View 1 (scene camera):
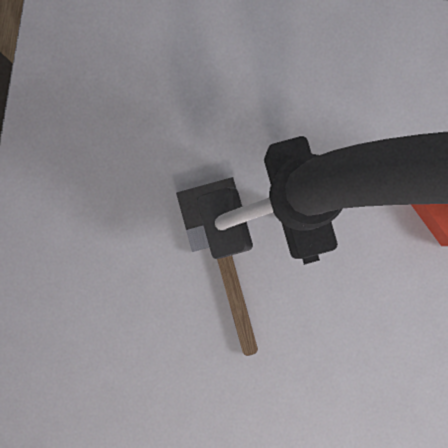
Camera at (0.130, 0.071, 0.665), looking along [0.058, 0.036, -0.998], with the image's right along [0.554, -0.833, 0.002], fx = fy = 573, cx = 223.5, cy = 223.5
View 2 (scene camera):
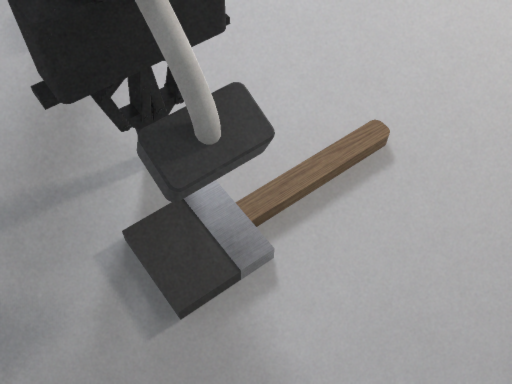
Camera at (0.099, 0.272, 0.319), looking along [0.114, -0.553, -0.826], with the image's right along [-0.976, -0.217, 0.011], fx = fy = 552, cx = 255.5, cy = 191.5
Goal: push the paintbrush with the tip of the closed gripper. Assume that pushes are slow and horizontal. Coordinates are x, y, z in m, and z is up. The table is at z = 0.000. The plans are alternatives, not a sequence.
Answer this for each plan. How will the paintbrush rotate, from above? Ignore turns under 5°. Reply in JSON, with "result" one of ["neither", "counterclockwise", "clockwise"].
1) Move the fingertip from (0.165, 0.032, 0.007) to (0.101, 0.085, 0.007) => {"result": "clockwise"}
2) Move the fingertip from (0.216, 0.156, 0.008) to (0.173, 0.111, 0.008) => {"result": "neither"}
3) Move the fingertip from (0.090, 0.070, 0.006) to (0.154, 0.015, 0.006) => {"result": "counterclockwise"}
